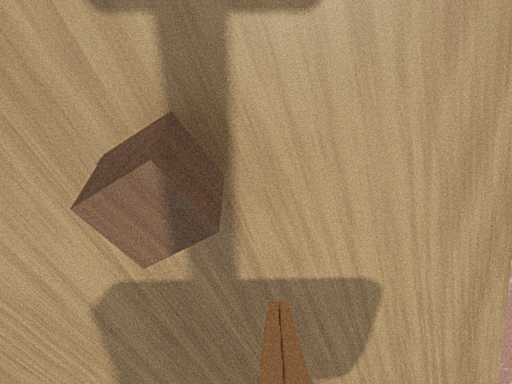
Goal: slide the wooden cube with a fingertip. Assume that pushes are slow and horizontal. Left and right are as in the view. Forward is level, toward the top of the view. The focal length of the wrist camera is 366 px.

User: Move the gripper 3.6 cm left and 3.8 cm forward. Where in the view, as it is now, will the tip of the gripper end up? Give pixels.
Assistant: (152, 221)

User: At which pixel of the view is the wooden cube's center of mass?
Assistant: (157, 190)

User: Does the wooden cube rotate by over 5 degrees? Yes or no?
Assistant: Yes
